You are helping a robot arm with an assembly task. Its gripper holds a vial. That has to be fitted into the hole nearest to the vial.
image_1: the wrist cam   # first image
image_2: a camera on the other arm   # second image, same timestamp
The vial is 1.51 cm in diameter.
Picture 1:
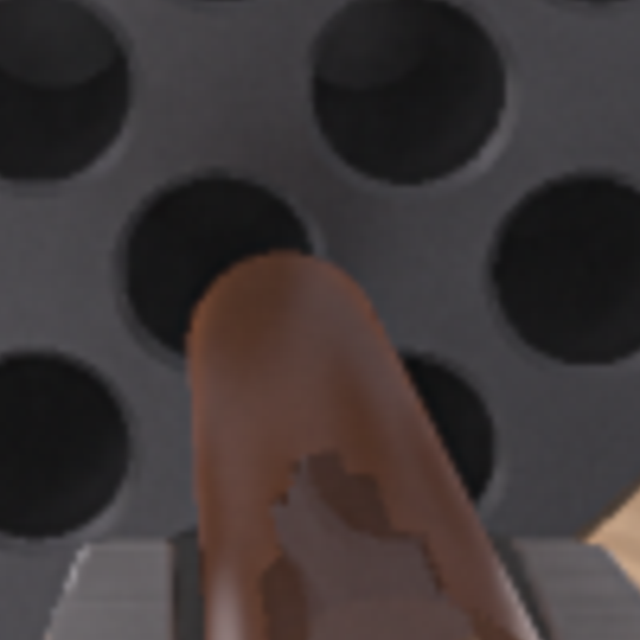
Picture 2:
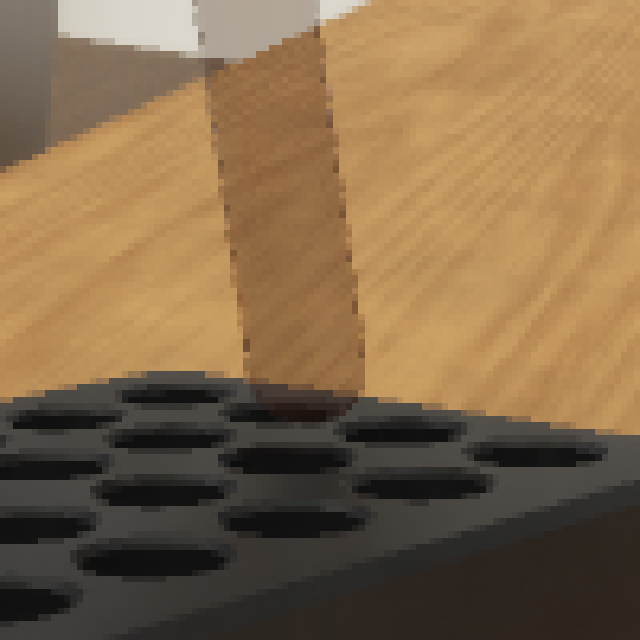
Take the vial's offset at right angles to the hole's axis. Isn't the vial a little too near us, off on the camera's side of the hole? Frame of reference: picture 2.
No
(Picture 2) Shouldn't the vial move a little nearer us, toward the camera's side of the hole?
Yes
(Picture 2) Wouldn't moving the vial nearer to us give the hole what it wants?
Yes
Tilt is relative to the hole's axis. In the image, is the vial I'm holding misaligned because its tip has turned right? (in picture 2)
Yes
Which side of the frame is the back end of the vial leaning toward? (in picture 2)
Left
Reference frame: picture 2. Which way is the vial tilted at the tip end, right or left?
Right
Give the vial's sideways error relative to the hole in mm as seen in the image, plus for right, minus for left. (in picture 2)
+4 mm
